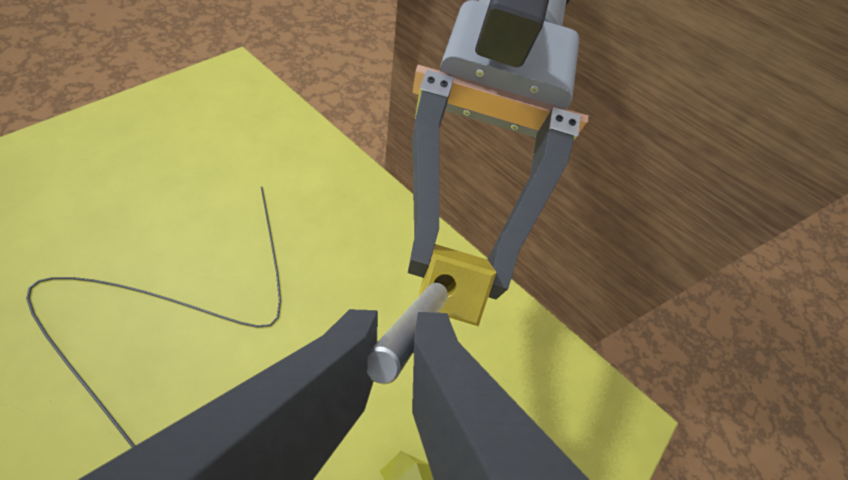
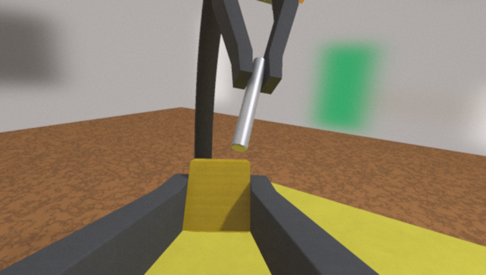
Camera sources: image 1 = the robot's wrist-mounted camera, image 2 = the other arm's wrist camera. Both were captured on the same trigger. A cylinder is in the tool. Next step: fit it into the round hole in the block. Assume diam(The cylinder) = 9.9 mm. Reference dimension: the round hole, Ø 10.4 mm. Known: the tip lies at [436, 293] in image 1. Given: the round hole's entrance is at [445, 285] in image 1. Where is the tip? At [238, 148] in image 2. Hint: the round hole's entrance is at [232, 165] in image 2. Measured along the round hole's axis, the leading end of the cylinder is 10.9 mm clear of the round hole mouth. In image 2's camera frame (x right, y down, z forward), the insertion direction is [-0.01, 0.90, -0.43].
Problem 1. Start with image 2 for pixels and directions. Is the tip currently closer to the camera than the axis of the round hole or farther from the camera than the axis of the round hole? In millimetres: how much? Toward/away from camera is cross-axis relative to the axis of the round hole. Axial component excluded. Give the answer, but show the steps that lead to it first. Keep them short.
Image 2: tip at [238, 148], round hole at [232, 165]
Image 1: tip at [436, 293], round hole at [445, 285]
Let g be the gap along the axis, d the offset away from image 2's camera, and s the offset to the right in image 2
s ≈ 3.5 mm
In image 2 it looks 9.9 mm out along the axis: 0.96 g - 0.29 d = 9.9
In image 1 it looks 3.1 mm out along the axis: 0.25 g + 0.9 d - 0.37 s = 3.1
Solving: g = 10.9 mm, d = 1.9 mm
Answer: 1.9 mm farther
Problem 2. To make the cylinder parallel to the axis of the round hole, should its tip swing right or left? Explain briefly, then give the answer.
Tip at [238, 148]
50 mm back along its center line: [254, 84]
If it were straight, that would be at [240, 80]
The difference has a component of 14.4 px right
At about 1.45 px/mm, that's 14.4 / 1.45 = 9.9 mm
Its tail end leans asin(9.9 / 50) = 11° that way, so its tip points left
Answer: right
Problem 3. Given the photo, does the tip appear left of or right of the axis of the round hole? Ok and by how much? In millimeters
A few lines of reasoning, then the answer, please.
Tip at [238, 148], round hole at [232, 165]
Gap along the axis ≈ 10.9 mm
Pushed straight in, it lands at [238, 166]
Its miss has a component of 6.1 px right
Scale that way ≈ 1.77 px/mm
Offset = 6.1 / 1.77 = 3.4 mm
Answer: 3.4 mm right
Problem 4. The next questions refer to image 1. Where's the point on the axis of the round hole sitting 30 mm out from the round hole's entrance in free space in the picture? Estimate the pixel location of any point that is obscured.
[447, 305]
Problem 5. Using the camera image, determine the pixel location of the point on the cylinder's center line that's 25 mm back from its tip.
[423, 311]
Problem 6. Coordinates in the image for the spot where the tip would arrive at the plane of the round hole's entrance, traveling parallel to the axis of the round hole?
[436, 287]
